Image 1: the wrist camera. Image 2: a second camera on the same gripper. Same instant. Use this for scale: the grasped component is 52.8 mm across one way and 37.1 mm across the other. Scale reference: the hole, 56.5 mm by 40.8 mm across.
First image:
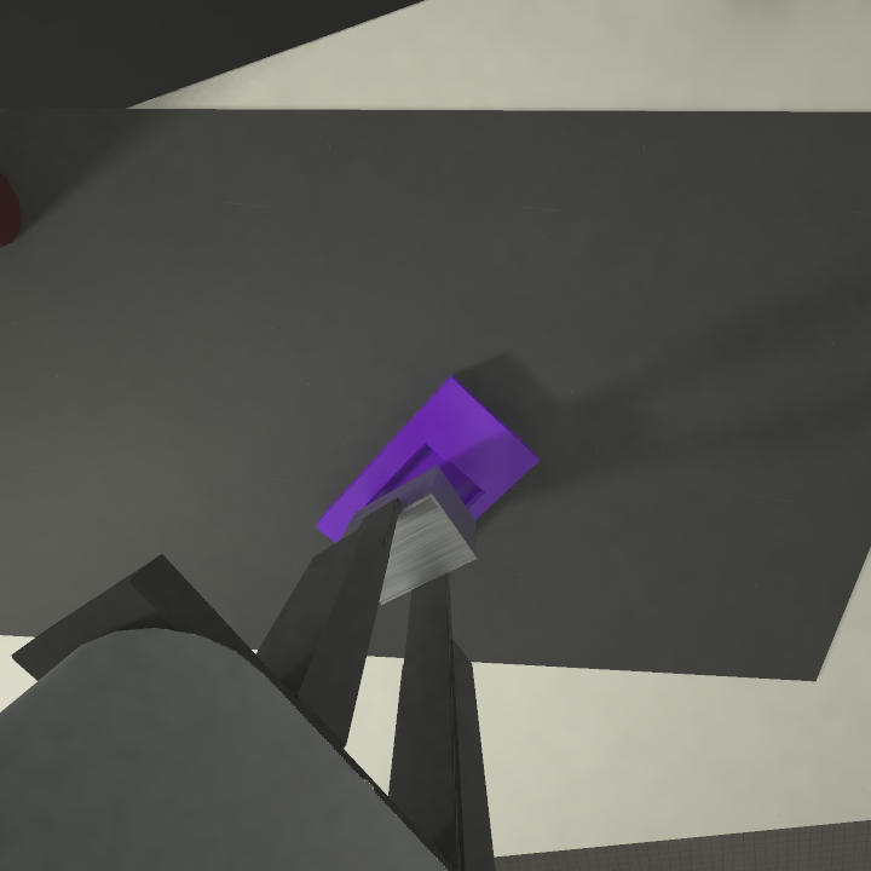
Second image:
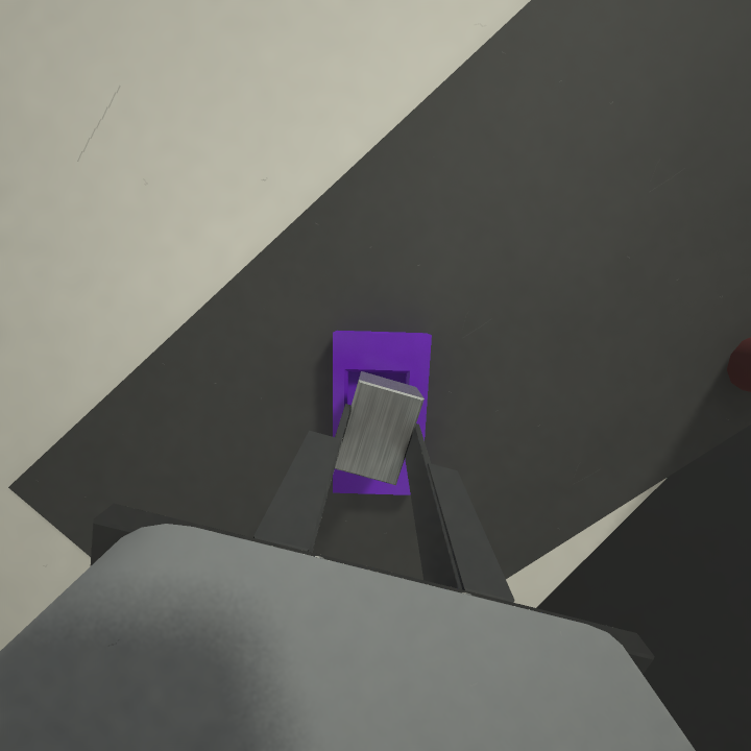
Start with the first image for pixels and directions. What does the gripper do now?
Swing the grasped component's tail end 2° to the near side, pivoting on its leading end. Turn it 15° counterclockwise, as seen from its tail end. Move the grasped component 2 mm right. Then push it straight in.
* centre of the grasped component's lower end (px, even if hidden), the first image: [415, 514]
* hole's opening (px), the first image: [420, 503]
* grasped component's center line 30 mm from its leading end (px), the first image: [406, 548]
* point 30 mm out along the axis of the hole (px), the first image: [415, 530]
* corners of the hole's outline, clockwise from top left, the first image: [427, 445], [480, 492], [414, 555], [362, 513]
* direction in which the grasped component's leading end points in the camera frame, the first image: [0.08, -0.30, 0.95]
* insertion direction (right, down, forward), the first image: [0.04, -0.27, 0.96]
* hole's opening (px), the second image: [375, 412]
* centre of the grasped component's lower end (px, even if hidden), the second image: [377, 416]
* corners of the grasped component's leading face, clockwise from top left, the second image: [362, 372], [414, 387], [391, 458], [341, 444]
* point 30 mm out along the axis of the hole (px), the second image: [375, 428]
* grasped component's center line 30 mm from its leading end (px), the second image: [377, 432]
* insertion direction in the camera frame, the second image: [0.00, -0.21, 0.98]
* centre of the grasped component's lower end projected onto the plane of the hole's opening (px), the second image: [377, 410]
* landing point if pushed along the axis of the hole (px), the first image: [417, 503]
